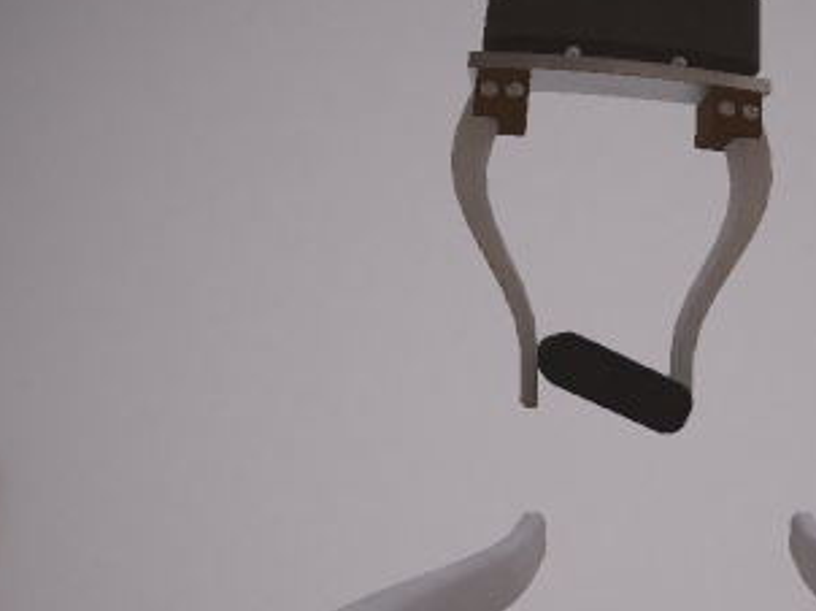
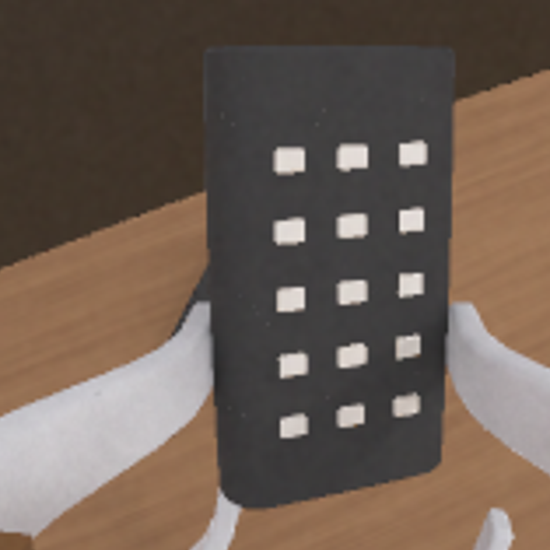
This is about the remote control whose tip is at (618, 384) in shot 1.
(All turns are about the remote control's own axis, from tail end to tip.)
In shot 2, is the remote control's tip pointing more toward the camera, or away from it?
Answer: away
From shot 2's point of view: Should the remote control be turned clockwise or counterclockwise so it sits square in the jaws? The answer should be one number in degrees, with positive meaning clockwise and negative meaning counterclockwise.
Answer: 23.7
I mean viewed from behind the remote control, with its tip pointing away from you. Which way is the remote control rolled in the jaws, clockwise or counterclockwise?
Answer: counterclockwise
